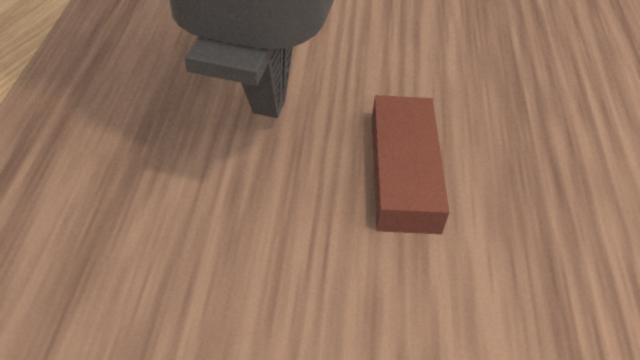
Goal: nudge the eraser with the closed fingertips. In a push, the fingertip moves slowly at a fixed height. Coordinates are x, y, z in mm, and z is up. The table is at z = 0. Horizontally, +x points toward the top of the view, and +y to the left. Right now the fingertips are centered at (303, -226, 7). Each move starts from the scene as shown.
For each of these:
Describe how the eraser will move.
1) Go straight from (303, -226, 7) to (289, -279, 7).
It slides, and turns clockwise by about 25° (seen from above).
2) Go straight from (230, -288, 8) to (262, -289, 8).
It slides, and turns counterclockwise by about 10° (seen from above).
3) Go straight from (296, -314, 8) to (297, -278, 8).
It slides, and turns counterclockwise by about 30° (seen from above).
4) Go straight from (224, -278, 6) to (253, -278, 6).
It slides along with almost no turn.
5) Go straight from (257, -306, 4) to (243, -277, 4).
It slides, and turns clockwise by about 25° (seen from above).
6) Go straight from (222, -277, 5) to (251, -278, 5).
It slides along with almost no turn.
